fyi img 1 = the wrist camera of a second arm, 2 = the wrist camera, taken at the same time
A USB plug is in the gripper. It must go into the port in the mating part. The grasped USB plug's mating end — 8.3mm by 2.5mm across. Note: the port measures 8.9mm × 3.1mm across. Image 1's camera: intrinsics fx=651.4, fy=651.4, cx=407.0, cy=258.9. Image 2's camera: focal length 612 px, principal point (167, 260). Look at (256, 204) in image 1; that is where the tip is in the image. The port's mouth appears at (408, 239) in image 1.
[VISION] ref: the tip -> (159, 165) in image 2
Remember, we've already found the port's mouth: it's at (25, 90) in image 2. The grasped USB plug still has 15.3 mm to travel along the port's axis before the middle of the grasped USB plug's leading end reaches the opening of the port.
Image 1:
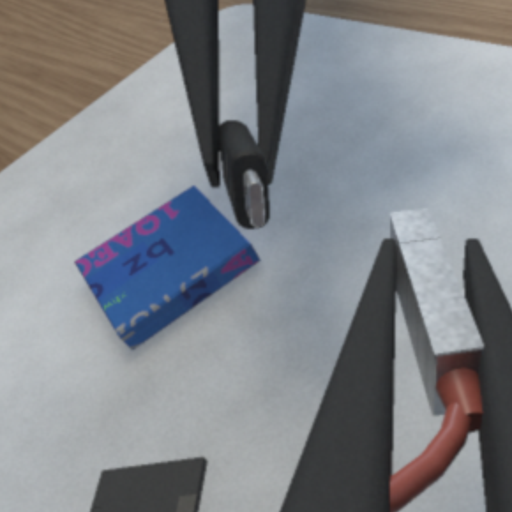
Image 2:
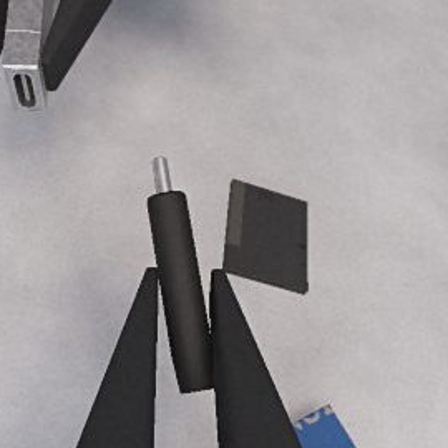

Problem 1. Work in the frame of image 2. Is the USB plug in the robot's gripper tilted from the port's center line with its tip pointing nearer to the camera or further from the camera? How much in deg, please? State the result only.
Nearer, 13 deg
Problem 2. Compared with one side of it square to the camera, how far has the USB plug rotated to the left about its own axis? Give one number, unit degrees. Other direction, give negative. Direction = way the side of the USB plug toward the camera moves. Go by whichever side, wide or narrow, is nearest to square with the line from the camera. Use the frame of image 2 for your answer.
-2
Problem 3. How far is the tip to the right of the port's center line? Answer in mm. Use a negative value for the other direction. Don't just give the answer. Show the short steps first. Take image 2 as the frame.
Tip at (159, 165), port at (25, 90)
Gap along the axis ≈ 15.3 mm
Pushed straight in, it lands at (157, 94)
Its miss has a component of 132.7 px to the right
Scale that way ≈ 5.65 px/mm
Offset = 132.7 / 5.65 = 23.5 mm
=> 23.5
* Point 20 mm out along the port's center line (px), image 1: (386, 173)
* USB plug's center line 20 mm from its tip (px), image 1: (242, 171)
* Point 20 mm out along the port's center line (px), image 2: (16, 186)
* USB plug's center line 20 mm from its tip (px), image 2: (179, 280)
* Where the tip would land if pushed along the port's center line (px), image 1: (259, 260)
